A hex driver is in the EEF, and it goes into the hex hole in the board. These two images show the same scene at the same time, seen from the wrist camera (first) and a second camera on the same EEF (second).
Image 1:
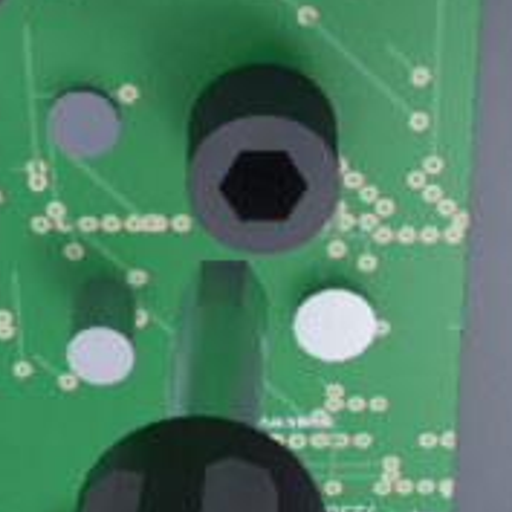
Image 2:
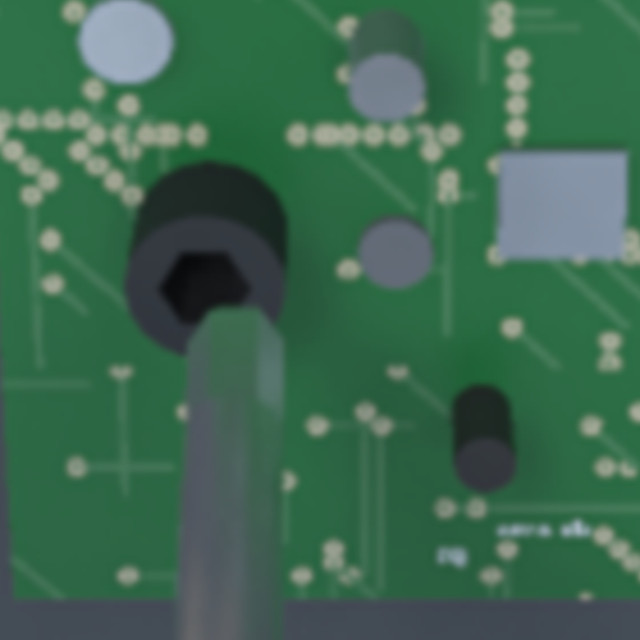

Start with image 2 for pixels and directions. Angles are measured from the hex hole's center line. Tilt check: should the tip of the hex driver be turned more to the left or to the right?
right
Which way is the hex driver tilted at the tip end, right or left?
Left
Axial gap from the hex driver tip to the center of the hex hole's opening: 12.0 mm
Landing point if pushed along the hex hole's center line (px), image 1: (225, 218)
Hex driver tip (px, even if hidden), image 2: (236, 338)
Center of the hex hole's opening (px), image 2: (204, 289)
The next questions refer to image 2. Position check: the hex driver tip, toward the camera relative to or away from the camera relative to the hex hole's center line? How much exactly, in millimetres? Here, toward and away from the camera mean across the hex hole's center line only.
Toward, 3.2 mm
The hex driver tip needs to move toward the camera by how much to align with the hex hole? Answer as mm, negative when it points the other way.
-3.2
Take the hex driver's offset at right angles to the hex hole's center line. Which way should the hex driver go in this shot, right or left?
It should go left.
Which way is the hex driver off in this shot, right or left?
It's off to the right.
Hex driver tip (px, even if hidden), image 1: (224, 294)
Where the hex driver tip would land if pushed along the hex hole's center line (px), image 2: (243, 256)
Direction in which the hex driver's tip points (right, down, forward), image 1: [0.02, -0.52, 0.86]
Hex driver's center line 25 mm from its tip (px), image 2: (229, 593)
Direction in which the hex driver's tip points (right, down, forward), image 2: [-0.03, -0.47, 0.88]
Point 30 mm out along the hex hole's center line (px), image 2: (177, 518)
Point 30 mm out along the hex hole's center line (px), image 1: (265, 391)
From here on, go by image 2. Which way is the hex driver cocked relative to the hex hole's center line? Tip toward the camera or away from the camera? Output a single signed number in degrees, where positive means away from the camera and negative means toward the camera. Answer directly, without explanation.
-9
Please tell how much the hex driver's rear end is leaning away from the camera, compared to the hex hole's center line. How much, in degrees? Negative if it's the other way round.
9
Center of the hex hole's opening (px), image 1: (263, 186)
